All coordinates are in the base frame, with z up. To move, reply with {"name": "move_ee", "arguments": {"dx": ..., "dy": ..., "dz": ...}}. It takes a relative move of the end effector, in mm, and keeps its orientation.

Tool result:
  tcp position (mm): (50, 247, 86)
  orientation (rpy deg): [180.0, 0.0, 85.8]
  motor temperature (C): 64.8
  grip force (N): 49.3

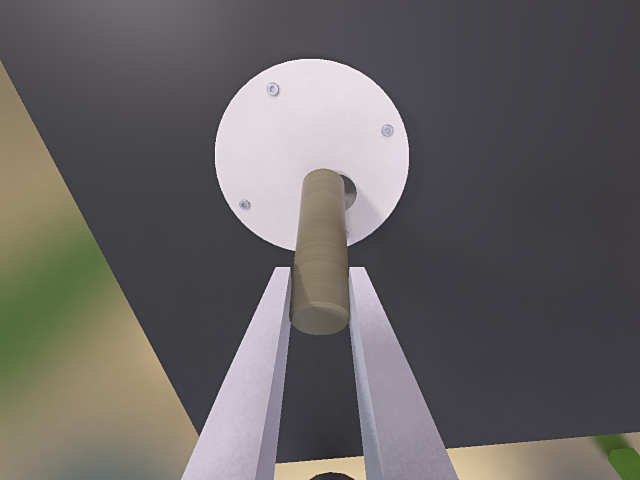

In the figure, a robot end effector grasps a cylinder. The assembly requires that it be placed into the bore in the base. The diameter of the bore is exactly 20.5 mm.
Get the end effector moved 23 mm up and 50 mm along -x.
{"name": "move_ee", "arguments": {"dx": -50, "dy": 0, "dz": 23}}
